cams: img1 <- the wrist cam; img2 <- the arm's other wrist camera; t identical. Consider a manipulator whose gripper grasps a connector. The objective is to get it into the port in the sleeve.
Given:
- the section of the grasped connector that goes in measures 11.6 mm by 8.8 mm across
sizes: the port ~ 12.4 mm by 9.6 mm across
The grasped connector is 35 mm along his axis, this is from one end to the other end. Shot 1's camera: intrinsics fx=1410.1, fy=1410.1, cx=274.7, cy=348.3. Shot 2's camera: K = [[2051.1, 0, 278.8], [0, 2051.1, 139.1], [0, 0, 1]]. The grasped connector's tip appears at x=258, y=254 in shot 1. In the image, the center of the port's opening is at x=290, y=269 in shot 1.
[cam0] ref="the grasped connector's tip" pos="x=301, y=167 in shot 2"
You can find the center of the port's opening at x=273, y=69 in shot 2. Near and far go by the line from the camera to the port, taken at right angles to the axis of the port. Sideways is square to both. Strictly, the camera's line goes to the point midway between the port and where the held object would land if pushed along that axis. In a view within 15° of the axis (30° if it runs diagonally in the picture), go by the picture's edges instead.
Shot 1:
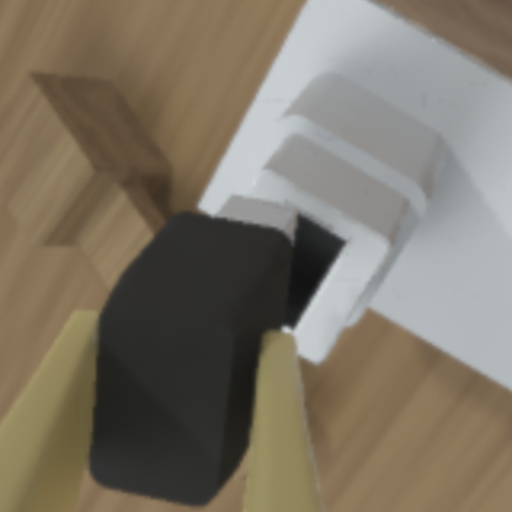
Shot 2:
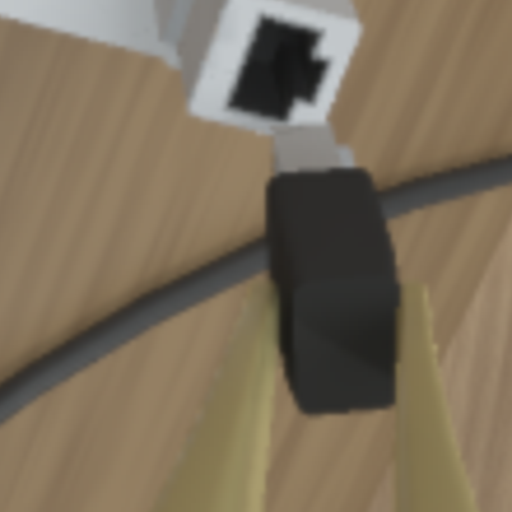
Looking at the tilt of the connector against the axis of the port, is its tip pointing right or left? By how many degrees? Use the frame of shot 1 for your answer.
0.0 degrees
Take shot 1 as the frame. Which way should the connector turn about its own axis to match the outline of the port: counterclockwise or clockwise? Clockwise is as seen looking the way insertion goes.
Clockwise
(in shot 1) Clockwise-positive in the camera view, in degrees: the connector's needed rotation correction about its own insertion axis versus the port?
21.1°
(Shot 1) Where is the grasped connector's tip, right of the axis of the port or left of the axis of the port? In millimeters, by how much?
Left, 4 mm
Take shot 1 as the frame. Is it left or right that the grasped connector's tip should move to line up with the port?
Right
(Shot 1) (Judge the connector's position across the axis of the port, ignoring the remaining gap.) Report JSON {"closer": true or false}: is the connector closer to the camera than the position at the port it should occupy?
{"closer": true}
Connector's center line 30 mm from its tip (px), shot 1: x=177, y=378
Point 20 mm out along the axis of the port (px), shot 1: x=250, y=340
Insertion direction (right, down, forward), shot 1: [0.21, -0.39, 0.90]
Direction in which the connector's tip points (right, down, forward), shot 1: [0.21, -0.39, 0.90]
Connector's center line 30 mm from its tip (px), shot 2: x=339, y=316
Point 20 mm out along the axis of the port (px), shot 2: x=295, y=154
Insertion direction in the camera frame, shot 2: [-0.12, -0.49, 0.86]
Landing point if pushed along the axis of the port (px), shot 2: x=287, y=114
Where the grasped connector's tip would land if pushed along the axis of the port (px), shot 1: x=284, y=215
